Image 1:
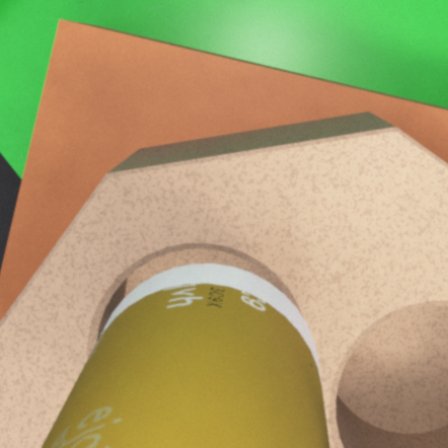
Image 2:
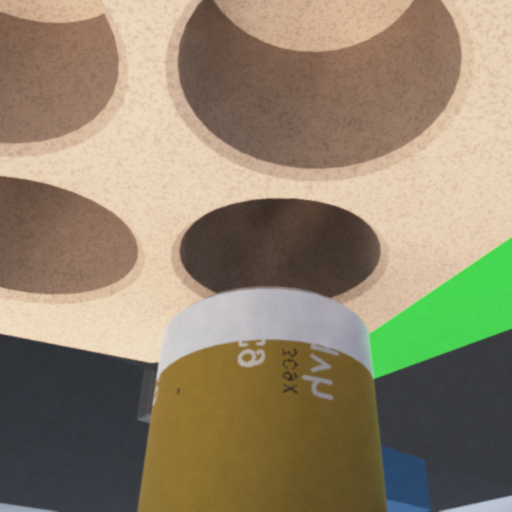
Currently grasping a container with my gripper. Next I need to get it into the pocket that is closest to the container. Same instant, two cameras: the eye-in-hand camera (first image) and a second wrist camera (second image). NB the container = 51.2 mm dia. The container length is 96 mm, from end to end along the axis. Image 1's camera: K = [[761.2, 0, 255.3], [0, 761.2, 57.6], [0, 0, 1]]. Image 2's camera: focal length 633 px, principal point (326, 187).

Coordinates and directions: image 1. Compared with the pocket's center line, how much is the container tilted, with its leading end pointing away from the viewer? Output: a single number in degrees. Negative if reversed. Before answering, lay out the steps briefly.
If it were straight, the container would be seen about 23° from end-on
It's seen about 27° from end-on
Its tail end leans 27 - 23 = 4° away from the viewer, so its leading end points toward the viewer
So: -4
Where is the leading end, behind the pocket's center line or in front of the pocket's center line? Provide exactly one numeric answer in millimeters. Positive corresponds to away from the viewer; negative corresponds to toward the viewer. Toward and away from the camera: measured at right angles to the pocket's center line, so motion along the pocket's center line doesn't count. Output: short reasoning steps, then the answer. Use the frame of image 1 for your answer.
Image 1: leading end at (207, 369), pocket at (198, 354)
Image 2: leading end at (267, 338), pocket at (281, 263)
Let g be the gap along the axis, d the offset away from image 1's camera, and s the offset to the right in image 1
s ≈ 3.0 mm
In image 1 it looks 2.6 mm out along the axis: 0.38 g + 0.93 d - 0.02 s = 2.6
In image 2 it looks 18.6 mm out along the axis: 0.85 g - 0.53 d - 0.04 s = 18.6
Solving: g = 19.0 mm, d = -4.9 mm
So: -4.9
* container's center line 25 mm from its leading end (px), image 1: (196, 429)
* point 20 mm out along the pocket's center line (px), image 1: (190, 388)
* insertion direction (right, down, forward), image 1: [0.01, -0.01, 1.00]
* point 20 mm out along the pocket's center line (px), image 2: (280, 333)
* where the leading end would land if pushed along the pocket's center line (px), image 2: (268, 272)
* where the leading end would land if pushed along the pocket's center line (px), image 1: (213, 338)
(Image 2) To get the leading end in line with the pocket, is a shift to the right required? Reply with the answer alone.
yes
